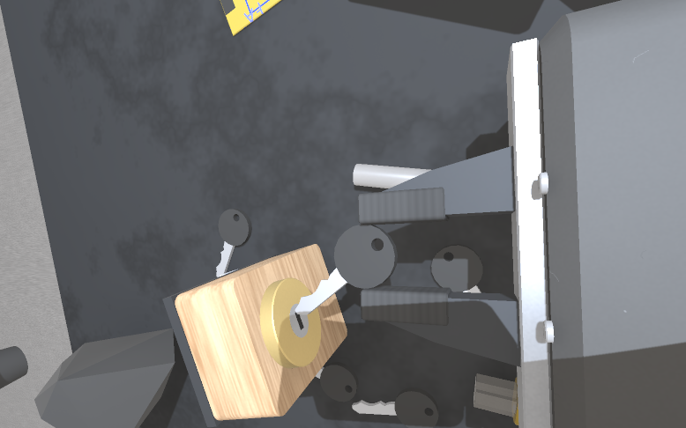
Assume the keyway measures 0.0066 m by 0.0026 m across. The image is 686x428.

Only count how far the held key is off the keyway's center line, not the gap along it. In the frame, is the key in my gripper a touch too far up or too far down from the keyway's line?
up
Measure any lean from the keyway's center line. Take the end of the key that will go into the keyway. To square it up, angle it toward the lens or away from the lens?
Toward the lens
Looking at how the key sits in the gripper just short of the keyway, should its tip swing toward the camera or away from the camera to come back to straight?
Its tip should swing 4° toward the camera.
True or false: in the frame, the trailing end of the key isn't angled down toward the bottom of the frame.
True
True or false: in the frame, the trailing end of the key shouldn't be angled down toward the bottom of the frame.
False
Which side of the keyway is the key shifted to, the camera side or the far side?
The camera side, 3.0 mm.
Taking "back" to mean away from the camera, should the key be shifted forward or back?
back
